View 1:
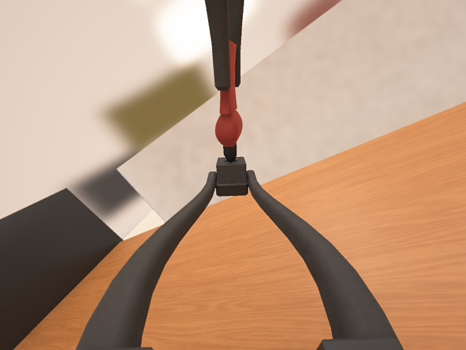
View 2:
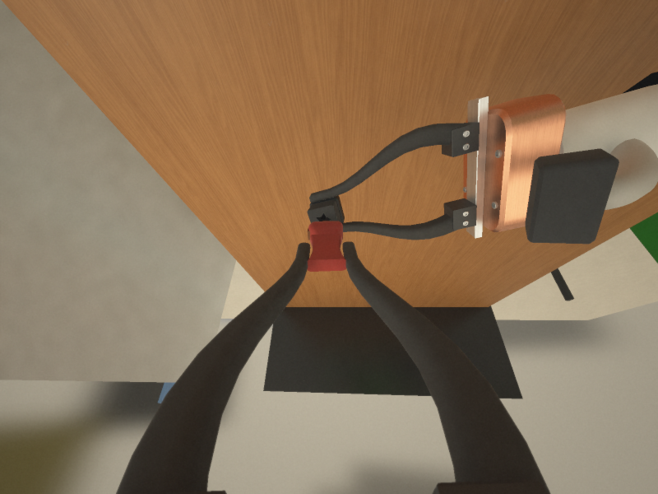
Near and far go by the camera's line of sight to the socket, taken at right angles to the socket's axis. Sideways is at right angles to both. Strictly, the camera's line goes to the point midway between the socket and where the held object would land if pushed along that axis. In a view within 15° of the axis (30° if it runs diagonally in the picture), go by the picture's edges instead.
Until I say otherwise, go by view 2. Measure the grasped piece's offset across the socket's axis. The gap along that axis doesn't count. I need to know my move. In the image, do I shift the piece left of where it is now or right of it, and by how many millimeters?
Left of it, 1.5 mm
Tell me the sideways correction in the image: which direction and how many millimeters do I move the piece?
Left, 1.5 mm
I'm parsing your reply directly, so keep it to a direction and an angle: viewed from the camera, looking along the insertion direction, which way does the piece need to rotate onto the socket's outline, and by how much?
counterclockwise 14°
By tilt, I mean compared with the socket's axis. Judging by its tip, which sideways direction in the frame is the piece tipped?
Left
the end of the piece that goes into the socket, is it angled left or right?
left
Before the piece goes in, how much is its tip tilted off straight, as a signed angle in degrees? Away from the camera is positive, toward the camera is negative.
+7°
